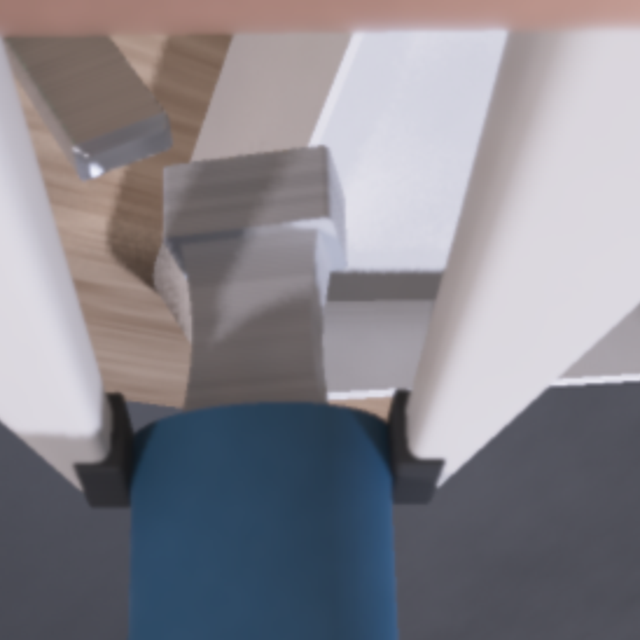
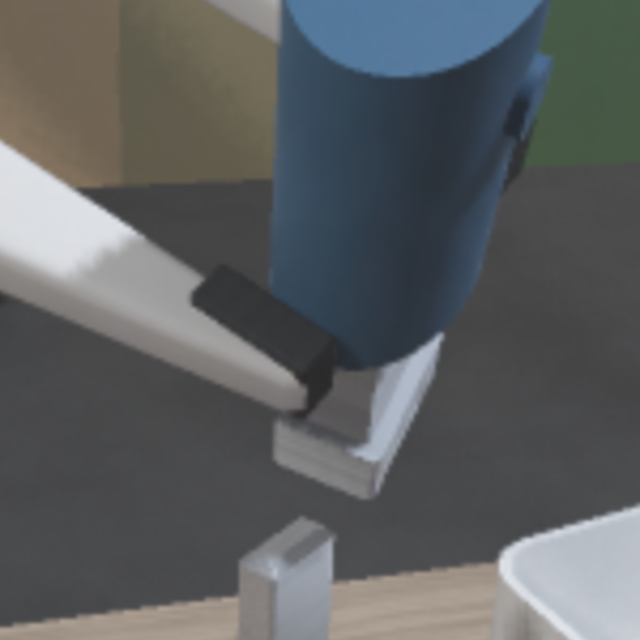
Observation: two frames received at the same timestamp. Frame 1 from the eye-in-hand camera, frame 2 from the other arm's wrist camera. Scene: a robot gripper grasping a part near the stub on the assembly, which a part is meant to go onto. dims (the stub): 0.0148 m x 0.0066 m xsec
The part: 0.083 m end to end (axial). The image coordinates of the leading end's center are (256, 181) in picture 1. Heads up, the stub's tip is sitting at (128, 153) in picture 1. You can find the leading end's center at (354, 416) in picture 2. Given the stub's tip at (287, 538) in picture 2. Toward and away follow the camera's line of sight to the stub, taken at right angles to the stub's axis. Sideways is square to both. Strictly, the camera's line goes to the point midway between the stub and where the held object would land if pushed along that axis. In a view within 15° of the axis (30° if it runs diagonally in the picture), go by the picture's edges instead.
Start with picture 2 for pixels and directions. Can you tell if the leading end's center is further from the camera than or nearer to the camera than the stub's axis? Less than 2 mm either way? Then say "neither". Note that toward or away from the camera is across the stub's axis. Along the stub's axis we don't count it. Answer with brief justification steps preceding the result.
Picture 2: leading end at (354, 416), stub at (287, 538)
Picture 1: leading end at (256, 181), stub at (128, 153)
Let g be the gap along the axis, d the offset away from picture 2's camera, and s the offset to the right in picture 2
s ≈ 8.5 mm
In picture 2 it looks 17.2 mm out along the axis: 0.84 g + 0.53 d - 0.01 s = 17.2
In picture 1 it looks 12.5 mm across the axis (right is positive): 0.97 d + 0.26 s = 12.5
Solving: g = 13.9 mm, d = 10.6 mm
=> Further
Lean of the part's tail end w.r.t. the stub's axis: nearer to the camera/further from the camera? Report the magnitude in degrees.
Nearer, 32 degrees
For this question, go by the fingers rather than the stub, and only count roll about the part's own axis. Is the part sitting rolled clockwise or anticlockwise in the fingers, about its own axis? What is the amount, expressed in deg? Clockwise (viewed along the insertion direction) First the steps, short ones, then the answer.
Across its leading end, its midline runs from (306, 396) to (403, 436)
Square in the fingers, that would run from (311, 388) to (398, 445)
So it's rolled about 12° anticlockwise
=> Anticlockwise, 12 degrees
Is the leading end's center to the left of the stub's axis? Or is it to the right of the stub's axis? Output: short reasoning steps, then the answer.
Leading end at (354, 416), stub at (287, 538)
Gap along the axis ≈ 13.8 mm
Pushed straight on, it lands at (349, 501)
Its miss has a component of 60.6 px to the right
Scale that way ≈ 7.1 px/mm
Offset = 60.6 / 7.1 = 8.5 mm
=> Right
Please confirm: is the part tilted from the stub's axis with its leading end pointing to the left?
Yes
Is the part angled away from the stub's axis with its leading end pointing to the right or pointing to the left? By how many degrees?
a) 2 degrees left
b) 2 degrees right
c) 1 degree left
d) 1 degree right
a
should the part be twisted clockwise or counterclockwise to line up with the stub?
clockwise
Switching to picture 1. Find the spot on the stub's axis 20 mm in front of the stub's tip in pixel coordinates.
(184, 235)
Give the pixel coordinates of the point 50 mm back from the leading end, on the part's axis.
(260, 526)
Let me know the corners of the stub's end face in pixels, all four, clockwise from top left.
(84, 156), (165, 126), (169, 150), (90, 180)
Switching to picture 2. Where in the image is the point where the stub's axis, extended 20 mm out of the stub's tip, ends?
(291, 408)
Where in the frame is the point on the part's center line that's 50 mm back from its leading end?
(390, 183)
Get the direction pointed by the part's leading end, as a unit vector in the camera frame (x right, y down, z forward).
[-0.07, 0.44, 0.89]
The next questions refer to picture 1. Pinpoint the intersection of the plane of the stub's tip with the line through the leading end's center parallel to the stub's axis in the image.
(214, 128)
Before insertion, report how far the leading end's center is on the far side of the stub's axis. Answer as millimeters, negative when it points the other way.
+6.1
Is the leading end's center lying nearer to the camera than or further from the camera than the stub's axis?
Further
